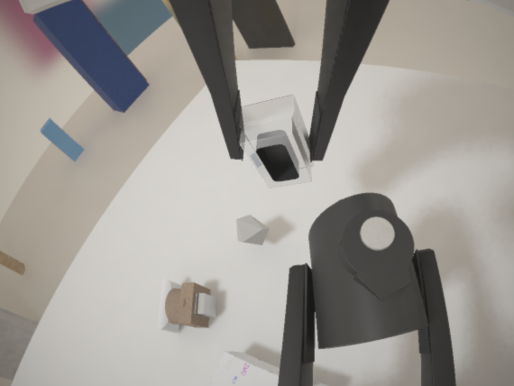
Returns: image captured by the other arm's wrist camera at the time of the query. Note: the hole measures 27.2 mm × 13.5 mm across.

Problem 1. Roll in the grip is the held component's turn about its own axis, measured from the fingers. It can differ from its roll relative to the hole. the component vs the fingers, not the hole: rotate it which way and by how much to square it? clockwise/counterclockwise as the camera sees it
counterclockwise, 13.7°
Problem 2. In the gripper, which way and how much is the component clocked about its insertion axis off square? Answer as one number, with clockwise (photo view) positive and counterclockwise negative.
13.7°
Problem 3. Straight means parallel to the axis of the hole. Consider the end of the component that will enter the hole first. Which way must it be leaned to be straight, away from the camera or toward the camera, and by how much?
Toward the camera, 1.9°
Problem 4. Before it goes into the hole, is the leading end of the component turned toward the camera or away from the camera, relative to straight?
away
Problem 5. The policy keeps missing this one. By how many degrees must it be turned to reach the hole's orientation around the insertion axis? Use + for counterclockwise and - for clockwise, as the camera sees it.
13.8°
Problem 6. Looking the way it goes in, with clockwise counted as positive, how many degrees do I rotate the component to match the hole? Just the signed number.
-13.8
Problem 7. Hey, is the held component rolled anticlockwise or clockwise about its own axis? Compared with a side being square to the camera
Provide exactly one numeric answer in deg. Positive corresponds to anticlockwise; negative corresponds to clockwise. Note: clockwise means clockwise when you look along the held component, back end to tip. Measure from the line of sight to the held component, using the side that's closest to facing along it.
-13.9
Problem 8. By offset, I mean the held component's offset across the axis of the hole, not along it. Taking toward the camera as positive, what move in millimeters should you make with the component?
-5.5 mm
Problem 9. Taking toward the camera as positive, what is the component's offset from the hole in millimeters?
5.5 mm
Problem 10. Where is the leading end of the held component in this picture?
[346, 211]
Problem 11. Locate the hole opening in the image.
[278, 164]
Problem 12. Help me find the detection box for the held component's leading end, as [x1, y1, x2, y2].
[333, 196, 362, 223]
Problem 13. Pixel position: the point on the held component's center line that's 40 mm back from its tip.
[366, 315]
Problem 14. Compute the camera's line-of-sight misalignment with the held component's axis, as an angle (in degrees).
62.6 deg
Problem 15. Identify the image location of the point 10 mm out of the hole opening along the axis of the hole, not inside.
[278, 183]
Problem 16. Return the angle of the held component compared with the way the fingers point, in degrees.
6.2 deg
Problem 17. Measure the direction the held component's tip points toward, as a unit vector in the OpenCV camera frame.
[-0.05, -0.80, 0.60]
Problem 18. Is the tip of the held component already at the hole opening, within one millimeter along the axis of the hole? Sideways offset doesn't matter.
No
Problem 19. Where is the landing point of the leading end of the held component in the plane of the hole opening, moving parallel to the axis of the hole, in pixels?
[339, 154]
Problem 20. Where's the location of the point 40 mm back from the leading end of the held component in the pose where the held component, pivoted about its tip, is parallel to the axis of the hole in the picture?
[353, 317]
